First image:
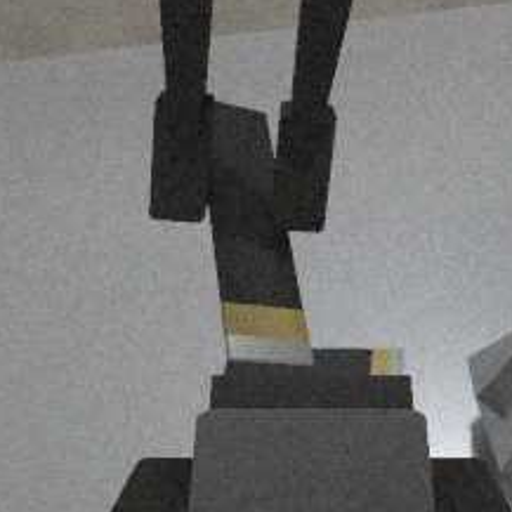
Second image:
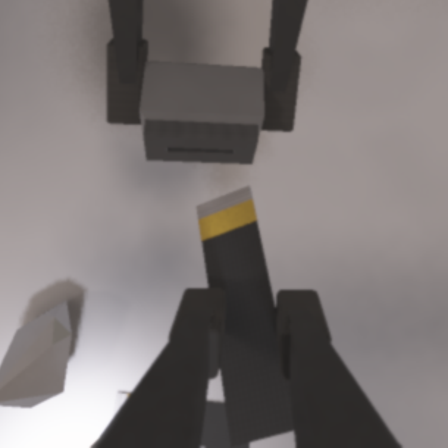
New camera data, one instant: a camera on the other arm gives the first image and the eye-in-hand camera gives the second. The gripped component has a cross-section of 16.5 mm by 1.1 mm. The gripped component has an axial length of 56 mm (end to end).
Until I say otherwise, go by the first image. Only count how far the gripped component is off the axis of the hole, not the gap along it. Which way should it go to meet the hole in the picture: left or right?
Right
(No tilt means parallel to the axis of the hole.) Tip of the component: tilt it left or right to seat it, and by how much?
Left by 10°
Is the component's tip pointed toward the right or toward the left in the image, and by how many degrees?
Toward the right, 10°
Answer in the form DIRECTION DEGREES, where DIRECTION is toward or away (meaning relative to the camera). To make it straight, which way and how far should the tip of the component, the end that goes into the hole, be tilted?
toward 3
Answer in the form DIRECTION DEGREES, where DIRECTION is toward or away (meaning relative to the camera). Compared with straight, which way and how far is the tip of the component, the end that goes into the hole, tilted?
away 3
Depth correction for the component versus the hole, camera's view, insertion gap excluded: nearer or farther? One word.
nearer
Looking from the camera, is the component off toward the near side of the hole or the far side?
Far side
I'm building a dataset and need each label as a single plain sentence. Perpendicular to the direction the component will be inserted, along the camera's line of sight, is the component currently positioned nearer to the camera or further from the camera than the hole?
It is positioned further from the camera.
